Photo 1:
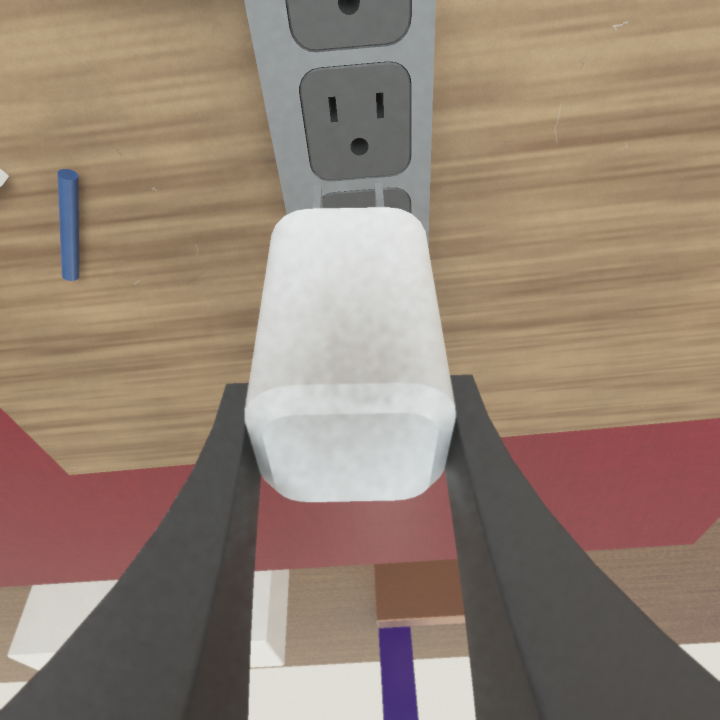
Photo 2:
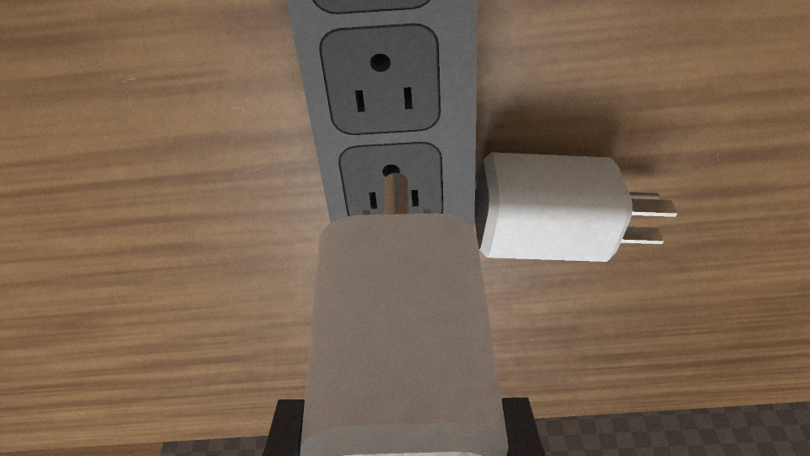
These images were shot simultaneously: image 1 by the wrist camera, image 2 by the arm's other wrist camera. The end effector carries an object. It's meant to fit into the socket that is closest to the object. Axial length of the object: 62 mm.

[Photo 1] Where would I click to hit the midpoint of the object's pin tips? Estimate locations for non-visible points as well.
[349, 216]

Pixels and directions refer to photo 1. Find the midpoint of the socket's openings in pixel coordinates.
[357, 126]

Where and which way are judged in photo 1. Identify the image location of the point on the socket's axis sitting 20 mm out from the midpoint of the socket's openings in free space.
[360, 162]

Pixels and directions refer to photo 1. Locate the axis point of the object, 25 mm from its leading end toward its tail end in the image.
[349, 292]

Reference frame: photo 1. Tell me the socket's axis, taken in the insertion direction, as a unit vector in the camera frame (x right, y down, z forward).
[-0.03, -0.75, 0.66]

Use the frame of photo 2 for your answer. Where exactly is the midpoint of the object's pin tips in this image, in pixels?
[396, 201]

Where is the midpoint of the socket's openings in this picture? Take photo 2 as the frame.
[382, 83]

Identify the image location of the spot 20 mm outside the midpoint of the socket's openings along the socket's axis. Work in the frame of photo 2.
[381, 129]

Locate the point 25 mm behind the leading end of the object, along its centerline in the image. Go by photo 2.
[399, 293]

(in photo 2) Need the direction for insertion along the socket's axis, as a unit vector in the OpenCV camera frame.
[-0.01, -0.70, 0.71]

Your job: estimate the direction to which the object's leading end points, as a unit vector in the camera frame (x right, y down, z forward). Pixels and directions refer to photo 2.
[-0.03, -0.70, 0.71]

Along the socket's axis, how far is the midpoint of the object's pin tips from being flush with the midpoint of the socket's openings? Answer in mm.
45 mm

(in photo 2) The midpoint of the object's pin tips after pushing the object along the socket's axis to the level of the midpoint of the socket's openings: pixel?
[395, 85]

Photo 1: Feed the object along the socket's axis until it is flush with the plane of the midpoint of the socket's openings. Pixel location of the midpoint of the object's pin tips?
[345, 124]

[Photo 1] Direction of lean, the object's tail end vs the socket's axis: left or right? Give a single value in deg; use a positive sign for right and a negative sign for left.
-1

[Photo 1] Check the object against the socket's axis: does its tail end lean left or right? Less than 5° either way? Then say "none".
none

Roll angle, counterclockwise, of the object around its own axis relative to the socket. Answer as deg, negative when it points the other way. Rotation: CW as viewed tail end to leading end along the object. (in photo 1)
-3

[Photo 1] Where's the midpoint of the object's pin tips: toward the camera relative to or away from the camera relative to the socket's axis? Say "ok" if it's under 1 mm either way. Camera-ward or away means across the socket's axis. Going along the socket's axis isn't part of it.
ok
